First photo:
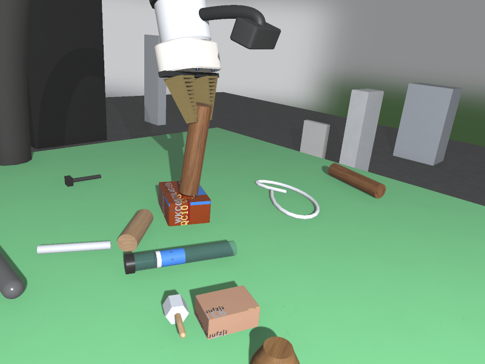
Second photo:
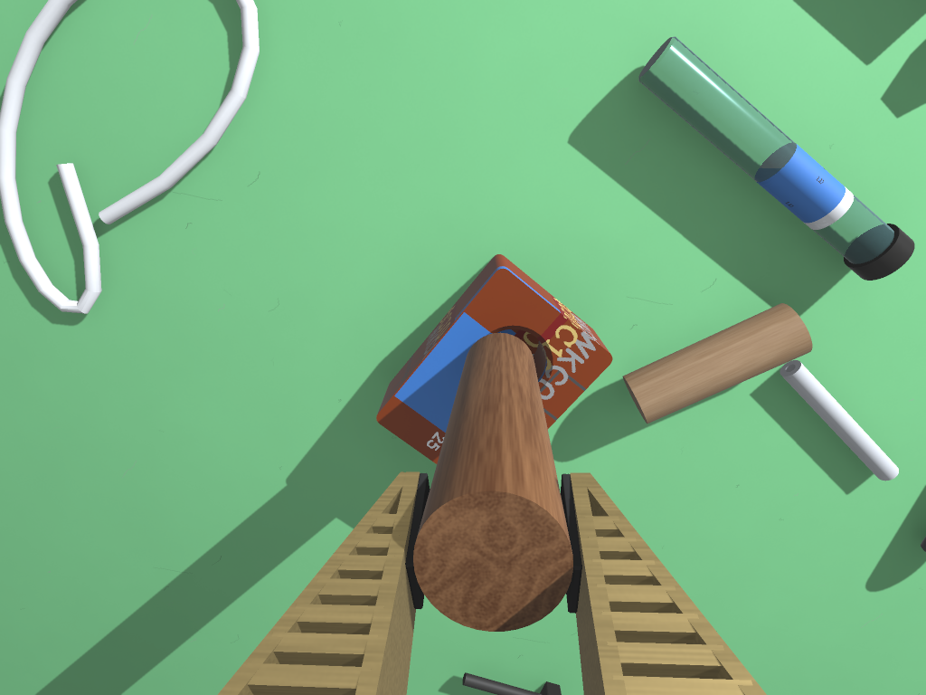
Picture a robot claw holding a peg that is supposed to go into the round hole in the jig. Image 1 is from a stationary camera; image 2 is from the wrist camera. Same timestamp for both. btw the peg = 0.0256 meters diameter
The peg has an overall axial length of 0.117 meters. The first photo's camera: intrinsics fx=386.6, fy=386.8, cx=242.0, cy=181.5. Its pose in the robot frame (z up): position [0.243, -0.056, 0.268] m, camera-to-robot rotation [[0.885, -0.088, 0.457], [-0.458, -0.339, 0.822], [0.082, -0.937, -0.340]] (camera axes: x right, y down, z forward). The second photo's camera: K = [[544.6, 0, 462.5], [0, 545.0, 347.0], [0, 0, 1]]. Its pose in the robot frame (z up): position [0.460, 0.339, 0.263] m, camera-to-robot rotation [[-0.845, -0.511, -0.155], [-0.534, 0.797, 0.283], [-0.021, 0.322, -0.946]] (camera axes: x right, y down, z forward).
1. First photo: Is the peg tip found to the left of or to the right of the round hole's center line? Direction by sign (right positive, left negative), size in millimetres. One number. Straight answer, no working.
+2.9

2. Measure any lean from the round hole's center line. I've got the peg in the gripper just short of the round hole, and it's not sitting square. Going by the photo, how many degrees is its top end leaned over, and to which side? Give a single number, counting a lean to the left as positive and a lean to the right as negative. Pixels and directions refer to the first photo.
-6°

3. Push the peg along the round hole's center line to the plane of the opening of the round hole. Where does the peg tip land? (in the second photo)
[499, 364]

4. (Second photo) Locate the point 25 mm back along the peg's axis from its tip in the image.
[498, 387]

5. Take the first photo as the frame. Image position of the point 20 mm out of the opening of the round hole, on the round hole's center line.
[186, 180]

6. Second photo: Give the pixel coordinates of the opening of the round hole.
[512, 364]

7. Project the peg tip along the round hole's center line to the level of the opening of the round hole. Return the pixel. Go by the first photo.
[188, 193]

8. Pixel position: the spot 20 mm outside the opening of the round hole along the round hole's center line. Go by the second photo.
[516, 385]

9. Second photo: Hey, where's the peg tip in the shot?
[499, 366]

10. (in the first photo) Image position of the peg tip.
[188, 191]

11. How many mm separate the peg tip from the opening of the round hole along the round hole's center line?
2.4 mm

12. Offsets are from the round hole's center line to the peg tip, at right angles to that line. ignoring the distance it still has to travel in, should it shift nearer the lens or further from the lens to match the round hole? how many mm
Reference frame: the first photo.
nearer the lens, 4.0 mm

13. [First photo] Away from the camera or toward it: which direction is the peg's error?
Away from the camera.

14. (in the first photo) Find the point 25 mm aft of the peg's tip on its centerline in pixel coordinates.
[191, 174]

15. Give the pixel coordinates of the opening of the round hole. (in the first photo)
[186, 194]
